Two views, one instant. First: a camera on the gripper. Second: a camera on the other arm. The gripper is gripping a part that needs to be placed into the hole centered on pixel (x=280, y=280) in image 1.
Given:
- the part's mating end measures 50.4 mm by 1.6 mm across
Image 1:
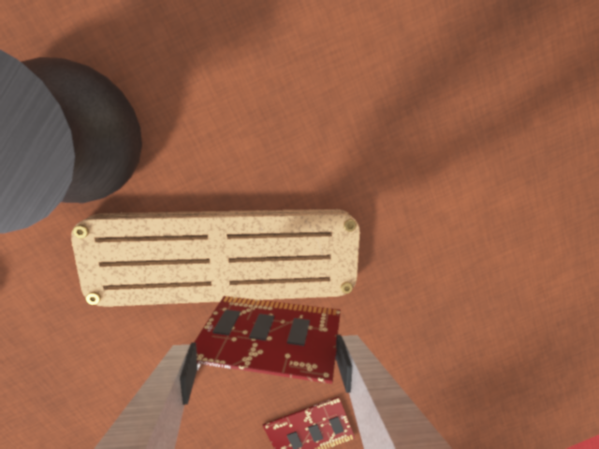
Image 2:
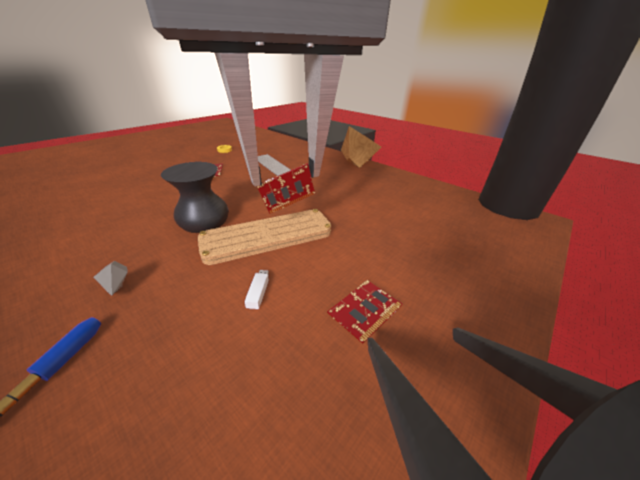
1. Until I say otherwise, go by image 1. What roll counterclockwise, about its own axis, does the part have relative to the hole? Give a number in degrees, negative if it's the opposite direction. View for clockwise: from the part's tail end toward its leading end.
0.0

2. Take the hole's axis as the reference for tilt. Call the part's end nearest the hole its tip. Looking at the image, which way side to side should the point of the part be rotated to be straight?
Left

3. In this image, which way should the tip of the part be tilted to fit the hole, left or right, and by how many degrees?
Left, 16.7 degrees

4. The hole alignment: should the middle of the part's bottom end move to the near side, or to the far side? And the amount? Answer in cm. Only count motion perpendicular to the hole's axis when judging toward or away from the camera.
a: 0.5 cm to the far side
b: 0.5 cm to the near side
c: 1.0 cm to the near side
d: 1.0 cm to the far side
a

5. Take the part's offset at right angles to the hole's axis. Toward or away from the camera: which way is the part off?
Toward the camera

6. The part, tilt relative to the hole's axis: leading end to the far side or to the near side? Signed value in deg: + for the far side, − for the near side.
-6.3

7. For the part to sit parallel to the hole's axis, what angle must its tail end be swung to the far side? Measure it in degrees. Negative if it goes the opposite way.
-6.3
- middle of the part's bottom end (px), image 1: (280, 303)
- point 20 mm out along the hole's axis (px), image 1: (282, 300)
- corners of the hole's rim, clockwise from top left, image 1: (229, 280), (330, 276), (330, 281), (229, 285)
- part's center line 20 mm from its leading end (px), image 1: (268, 337)
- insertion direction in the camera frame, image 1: [-0.10, -0.29, 0.95]
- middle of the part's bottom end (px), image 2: (292, 203)
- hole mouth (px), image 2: (296, 230)
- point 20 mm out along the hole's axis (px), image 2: (295, 214)
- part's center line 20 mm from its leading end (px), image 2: (287, 187)
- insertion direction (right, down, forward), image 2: [-0.02, 0.80, 0.60]
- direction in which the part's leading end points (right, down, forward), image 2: [0.18, 0.63, 0.76]
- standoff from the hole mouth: 3.0 cm
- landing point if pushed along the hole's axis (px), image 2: (293, 228)
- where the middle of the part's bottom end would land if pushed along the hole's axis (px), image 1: (277, 272)

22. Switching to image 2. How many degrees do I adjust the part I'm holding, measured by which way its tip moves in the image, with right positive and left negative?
-12.9°

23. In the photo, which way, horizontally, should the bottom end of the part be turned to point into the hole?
Left

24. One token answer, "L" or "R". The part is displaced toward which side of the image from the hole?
L

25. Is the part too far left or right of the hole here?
left
